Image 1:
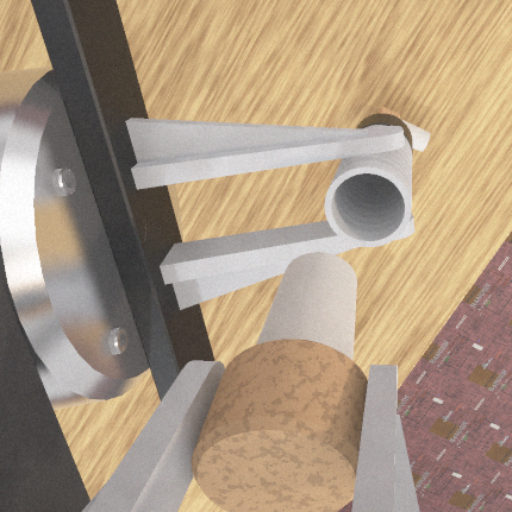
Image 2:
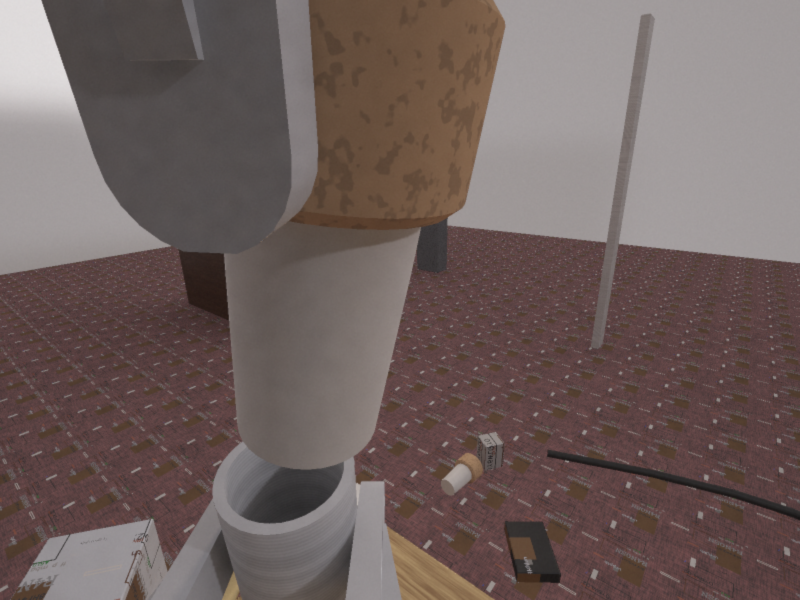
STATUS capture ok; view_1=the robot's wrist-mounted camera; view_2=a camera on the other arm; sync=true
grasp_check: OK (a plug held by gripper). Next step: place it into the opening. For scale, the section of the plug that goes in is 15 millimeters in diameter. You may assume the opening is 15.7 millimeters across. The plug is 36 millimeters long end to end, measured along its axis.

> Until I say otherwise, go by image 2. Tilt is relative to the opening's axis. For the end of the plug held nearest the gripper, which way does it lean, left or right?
right
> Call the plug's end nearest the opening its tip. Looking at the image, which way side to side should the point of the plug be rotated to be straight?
Right
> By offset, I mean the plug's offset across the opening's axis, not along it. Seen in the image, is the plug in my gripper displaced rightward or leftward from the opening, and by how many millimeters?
Rightward, 3.5 mm
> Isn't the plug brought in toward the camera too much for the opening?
Yes
